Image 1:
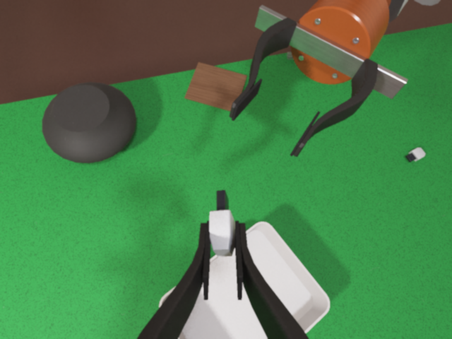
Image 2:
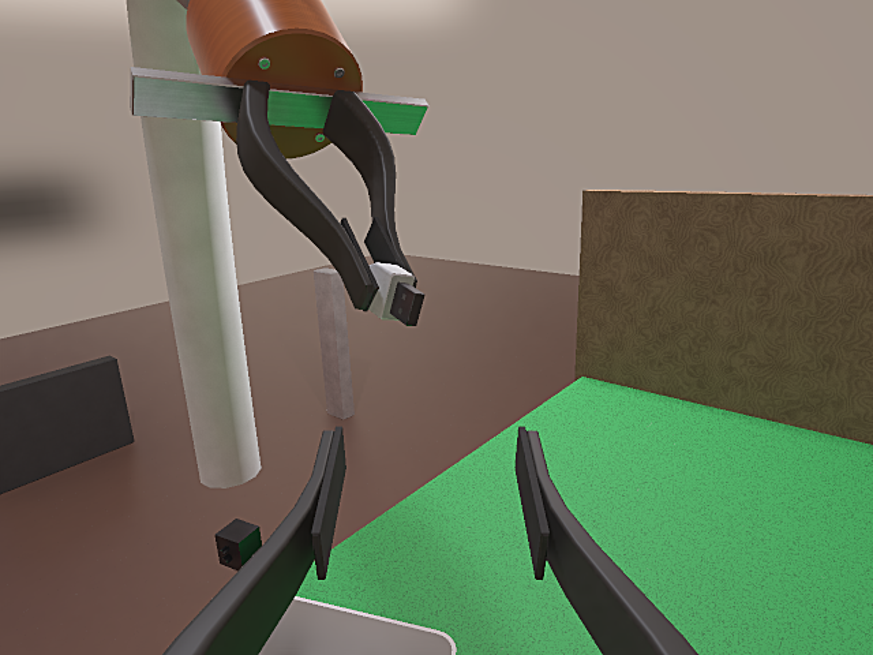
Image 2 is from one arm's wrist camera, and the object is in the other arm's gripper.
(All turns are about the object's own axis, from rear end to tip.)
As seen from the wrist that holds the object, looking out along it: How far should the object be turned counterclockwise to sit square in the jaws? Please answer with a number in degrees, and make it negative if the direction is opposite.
-10

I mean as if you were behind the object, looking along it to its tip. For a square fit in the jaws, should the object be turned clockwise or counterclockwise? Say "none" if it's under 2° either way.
Clockwise

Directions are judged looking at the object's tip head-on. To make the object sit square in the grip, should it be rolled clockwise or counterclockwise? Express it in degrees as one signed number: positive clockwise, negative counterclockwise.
-10

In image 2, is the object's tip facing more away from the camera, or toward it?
Toward

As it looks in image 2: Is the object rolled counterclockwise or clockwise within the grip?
Clockwise
